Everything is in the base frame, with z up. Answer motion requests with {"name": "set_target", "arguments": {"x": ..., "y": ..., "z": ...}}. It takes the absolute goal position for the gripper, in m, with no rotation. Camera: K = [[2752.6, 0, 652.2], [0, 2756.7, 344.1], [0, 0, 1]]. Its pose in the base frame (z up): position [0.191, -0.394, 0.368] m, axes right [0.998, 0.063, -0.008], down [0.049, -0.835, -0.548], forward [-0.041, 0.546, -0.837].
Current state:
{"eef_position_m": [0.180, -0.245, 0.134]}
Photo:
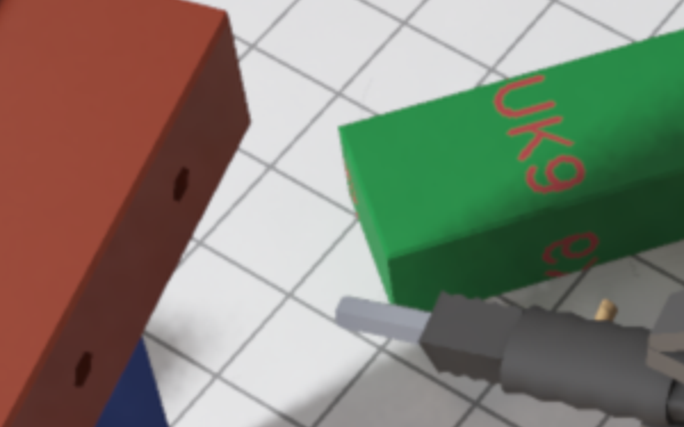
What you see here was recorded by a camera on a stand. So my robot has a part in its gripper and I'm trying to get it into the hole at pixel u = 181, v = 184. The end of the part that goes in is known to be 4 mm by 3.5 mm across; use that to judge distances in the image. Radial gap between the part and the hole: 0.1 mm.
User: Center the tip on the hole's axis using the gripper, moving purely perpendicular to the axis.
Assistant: {"name": "set_target", "arguments": {"x": 0.182, "y": -0.239, "z": 0.140}}
